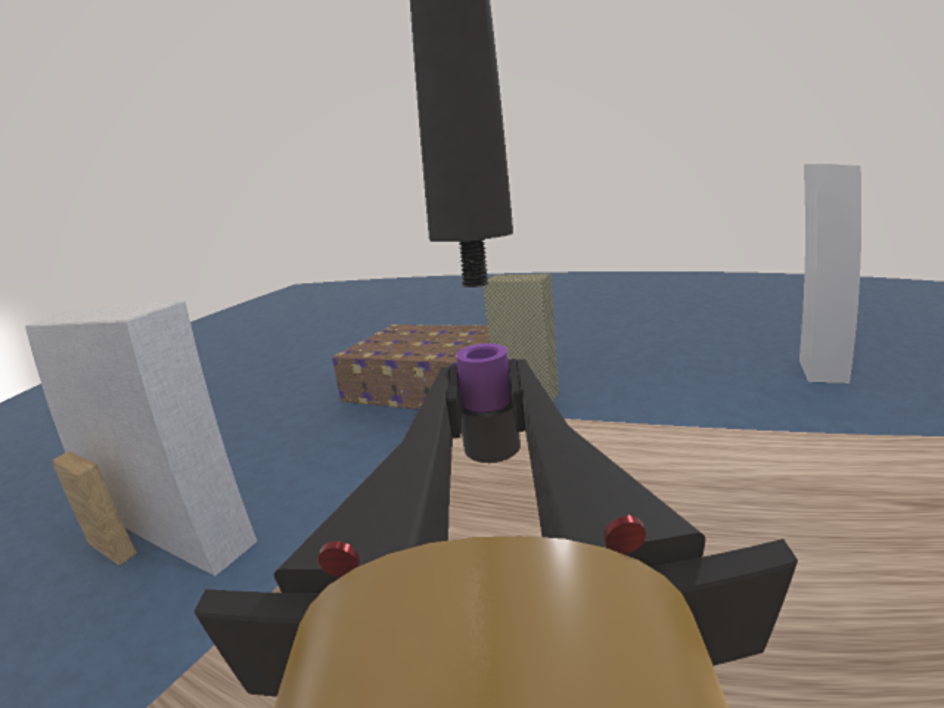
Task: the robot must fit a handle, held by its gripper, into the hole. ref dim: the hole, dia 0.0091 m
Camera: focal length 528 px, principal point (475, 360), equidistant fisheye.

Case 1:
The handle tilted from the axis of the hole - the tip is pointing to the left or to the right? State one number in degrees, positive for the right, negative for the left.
-1

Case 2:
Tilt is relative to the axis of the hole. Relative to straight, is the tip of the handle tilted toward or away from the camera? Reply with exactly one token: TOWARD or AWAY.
TOWARD

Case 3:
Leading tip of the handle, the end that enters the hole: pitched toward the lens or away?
Toward the lens

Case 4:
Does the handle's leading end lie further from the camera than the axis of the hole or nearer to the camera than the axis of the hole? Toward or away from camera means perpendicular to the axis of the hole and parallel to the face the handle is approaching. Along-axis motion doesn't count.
Further

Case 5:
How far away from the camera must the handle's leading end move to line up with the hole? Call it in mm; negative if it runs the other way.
-9
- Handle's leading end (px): (475, 284)
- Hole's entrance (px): (481, 352)
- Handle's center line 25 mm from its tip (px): (468, 199)
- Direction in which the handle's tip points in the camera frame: [0.09, 0.94, 0.33]
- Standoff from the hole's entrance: 18 mm
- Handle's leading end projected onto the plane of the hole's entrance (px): (482, 341)
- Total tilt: 3°
